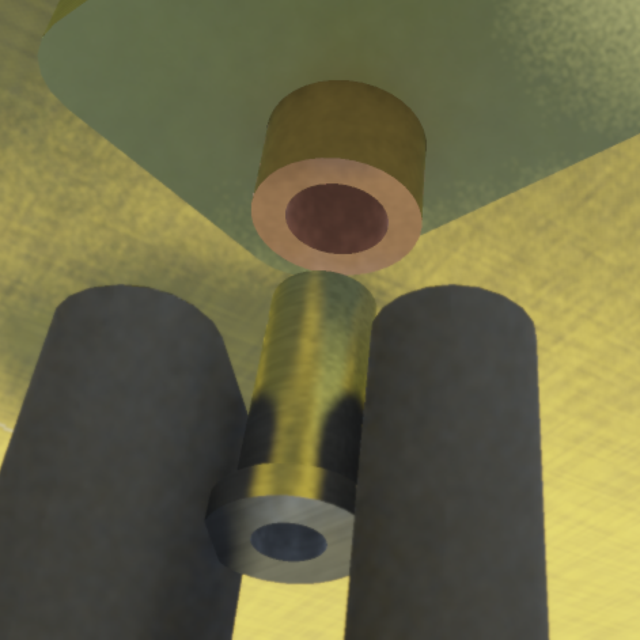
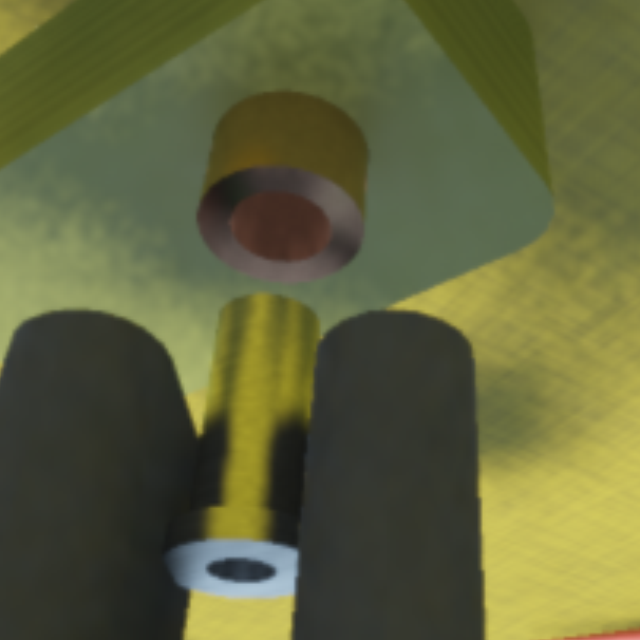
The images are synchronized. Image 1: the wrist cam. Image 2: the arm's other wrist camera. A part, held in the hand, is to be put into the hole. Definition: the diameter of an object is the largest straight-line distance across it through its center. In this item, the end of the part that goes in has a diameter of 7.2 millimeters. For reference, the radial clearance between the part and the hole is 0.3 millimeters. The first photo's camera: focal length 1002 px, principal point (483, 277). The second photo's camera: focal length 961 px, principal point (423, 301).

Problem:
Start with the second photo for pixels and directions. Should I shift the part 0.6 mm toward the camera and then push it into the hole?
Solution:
No. Tilt the part's back end 4 deg toward the camera, pivoting on its tip. Then make that move, and guide it straight in.
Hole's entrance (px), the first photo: (337, 220)
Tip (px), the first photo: (324, 307)
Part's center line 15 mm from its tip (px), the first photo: (295, 497)
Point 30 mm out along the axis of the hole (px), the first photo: (286, 615)
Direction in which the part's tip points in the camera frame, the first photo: [0.00, -0.71, 0.70]
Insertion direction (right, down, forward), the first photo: [0.00, -0.76, 0.65]
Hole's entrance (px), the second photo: (281, 228)
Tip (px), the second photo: (269, 323)
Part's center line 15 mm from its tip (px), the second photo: (246, 524)
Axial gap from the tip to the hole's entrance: 8.8 mm
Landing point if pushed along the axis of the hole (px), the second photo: (281, 234)
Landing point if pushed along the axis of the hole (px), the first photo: (336, 214)
